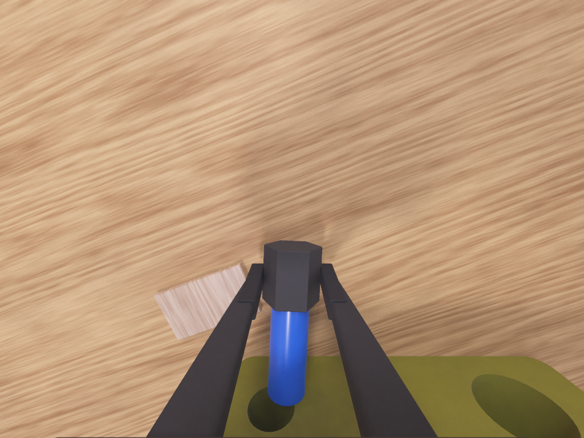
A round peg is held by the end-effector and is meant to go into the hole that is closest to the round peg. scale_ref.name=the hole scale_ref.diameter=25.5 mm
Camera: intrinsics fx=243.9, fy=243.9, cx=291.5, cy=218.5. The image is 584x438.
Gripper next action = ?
Swing the round peg's tail end 3.1 deg to the left and 6.3 deg toward the viewer, pivoting on its tip. Shift the round peg 8.6 mm to the left and 8.4 mm toward the viewer. Then slide it straight in.

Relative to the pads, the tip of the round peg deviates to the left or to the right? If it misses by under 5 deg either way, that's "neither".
neither

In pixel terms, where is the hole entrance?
(271, 407)

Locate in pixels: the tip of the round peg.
(286, 390)

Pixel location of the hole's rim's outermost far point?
(271, 386)

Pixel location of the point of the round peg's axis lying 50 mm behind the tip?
(290, 307)

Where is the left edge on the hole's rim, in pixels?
(247, 408)

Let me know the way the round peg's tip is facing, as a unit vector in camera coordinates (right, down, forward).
[-0.05, 0.99, 0.10]

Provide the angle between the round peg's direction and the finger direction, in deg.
97.4 deg

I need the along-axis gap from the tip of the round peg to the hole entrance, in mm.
1.5 mm

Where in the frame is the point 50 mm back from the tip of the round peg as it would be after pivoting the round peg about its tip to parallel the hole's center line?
(285, 312)

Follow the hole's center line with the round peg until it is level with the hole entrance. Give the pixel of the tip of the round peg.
(286, 392)

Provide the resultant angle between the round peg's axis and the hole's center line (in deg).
7.0 deg
